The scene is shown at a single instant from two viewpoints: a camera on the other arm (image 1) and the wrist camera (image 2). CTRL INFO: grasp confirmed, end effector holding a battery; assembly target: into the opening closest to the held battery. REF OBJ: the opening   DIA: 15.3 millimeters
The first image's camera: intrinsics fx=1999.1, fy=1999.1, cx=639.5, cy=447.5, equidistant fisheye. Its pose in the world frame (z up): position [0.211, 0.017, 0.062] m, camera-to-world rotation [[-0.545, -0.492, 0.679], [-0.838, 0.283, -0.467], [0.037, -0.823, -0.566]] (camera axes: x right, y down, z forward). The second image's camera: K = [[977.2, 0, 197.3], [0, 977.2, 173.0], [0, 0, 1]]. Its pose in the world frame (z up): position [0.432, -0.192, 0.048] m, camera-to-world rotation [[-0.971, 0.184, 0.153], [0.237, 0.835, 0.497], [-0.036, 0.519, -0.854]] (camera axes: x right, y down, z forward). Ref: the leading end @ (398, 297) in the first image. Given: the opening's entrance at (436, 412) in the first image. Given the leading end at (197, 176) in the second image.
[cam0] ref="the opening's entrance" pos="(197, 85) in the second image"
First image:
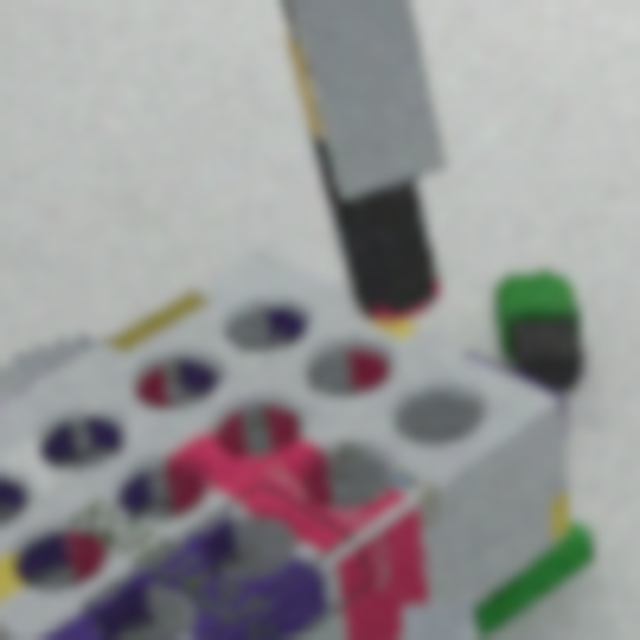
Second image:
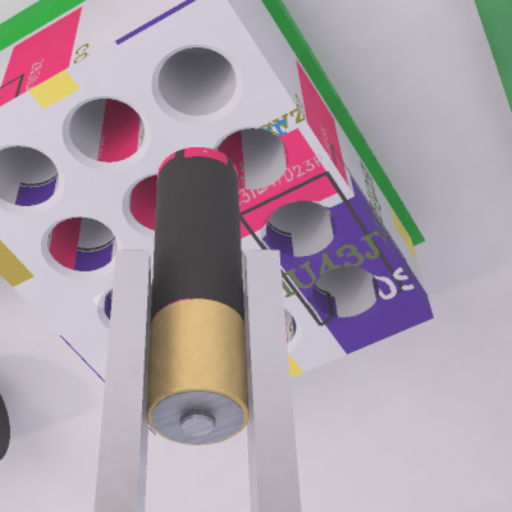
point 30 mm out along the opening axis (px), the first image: (424, 260)
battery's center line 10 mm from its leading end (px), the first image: (385, 246)
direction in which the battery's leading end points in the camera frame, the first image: [0.13, 0.76, 0.64]
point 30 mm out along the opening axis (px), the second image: (197, 173)
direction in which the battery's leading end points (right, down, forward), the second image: [0.00, -0.67, 0.74]
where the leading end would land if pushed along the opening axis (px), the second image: (197, 106)
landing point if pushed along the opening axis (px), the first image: (410, 418)
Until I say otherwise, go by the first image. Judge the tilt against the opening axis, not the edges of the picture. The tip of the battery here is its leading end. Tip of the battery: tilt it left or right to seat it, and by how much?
Left by 7°
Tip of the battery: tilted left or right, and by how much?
Right by 7°
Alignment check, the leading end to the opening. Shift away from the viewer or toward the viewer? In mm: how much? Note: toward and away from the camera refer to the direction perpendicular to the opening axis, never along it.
away, 0.9 mm
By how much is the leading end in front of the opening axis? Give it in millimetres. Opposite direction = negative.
0.9
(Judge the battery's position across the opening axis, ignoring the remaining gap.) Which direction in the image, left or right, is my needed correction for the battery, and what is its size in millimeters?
Right, 4.6 mm
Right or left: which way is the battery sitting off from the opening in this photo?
left
